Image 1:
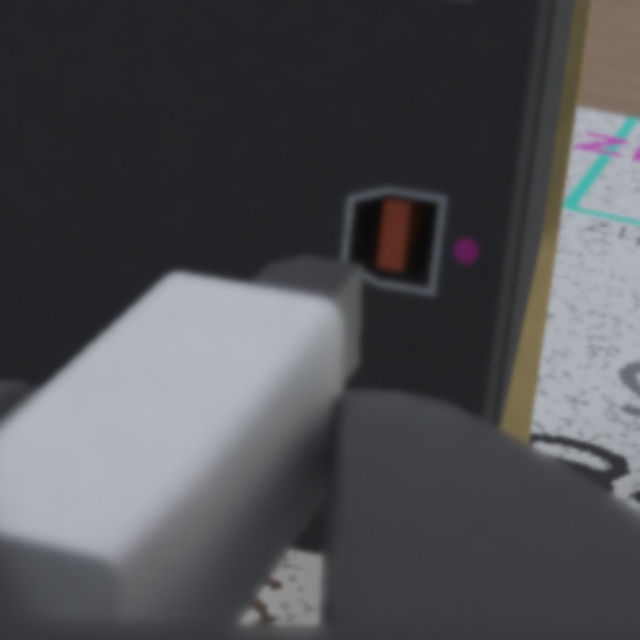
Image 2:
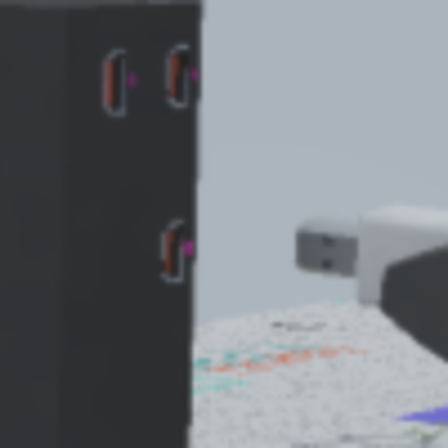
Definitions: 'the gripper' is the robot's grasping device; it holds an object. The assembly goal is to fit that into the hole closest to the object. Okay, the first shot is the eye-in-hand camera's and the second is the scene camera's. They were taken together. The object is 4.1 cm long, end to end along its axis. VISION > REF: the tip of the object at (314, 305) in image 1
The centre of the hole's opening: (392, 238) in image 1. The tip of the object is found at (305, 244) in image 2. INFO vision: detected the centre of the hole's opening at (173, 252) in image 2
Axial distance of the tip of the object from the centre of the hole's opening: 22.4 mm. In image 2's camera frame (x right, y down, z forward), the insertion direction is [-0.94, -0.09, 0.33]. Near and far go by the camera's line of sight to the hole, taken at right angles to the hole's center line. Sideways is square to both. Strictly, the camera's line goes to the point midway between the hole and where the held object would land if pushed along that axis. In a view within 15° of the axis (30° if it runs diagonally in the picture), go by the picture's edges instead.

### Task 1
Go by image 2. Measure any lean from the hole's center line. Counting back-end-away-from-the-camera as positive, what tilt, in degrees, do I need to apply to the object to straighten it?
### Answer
8 degrees

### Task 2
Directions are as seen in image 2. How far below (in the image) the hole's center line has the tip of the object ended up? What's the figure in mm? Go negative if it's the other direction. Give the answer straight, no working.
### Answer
-2.4

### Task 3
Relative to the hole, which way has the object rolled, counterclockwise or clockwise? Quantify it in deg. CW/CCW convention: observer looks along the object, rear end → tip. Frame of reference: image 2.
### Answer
4° counterclockwise

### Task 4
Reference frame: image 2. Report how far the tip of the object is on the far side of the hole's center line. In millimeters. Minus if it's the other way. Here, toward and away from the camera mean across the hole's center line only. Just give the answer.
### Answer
-2.7

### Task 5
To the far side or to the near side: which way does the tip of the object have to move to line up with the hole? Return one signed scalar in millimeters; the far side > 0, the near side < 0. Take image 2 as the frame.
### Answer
2.7
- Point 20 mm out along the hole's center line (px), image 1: (349, 330)
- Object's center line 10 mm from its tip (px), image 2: (364, 252)
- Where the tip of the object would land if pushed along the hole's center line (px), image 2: (167, 236)
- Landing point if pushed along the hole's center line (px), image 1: (367, 205)

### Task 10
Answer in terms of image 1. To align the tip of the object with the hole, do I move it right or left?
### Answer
Right

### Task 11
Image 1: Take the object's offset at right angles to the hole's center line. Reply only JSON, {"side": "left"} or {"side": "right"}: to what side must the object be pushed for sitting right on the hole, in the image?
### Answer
{"side": "right"}
